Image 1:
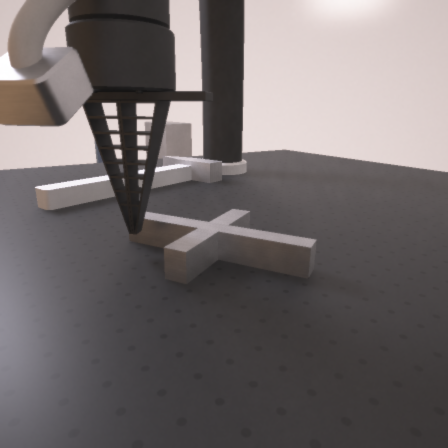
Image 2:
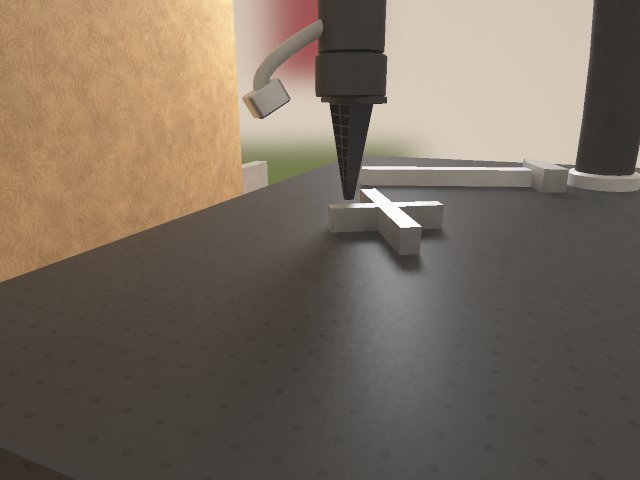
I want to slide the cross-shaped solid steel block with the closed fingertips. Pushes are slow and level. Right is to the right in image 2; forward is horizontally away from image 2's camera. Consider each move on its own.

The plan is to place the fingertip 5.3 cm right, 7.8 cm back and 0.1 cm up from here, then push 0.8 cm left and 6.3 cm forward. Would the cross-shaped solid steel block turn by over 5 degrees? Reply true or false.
true

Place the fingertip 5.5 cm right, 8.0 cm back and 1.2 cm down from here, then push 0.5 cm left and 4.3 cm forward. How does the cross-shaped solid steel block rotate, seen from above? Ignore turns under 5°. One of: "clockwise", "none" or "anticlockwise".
anticlockwise

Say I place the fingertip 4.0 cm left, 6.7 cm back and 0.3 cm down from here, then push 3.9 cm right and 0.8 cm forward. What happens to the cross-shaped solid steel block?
It slides along with almost no turn.

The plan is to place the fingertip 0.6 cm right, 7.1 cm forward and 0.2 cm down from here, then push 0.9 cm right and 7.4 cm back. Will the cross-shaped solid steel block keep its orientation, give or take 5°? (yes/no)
yes

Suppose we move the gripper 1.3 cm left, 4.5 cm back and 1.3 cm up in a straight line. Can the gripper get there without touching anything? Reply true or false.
true

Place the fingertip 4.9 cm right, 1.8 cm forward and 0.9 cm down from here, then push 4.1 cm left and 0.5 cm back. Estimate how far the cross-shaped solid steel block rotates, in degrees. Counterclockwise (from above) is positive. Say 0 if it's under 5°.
19

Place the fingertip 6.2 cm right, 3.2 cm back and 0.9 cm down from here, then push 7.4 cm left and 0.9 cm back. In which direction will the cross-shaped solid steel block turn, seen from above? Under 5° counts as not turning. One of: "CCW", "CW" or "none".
CCW

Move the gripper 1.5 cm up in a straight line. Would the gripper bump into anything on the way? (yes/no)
no

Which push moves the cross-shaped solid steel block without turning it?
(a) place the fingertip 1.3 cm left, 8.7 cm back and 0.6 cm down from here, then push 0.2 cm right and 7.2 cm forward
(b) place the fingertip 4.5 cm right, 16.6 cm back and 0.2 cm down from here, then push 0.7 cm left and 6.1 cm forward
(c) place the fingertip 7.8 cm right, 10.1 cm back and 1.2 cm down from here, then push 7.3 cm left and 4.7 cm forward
(b)

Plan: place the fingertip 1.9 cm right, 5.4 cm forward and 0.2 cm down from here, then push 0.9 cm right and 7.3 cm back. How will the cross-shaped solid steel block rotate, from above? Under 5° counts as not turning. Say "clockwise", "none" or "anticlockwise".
none

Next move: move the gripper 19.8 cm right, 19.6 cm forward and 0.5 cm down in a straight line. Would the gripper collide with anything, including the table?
Yes

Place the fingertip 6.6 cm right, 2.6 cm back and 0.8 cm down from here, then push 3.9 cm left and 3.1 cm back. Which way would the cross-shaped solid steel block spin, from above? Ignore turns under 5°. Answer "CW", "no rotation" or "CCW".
no rotation
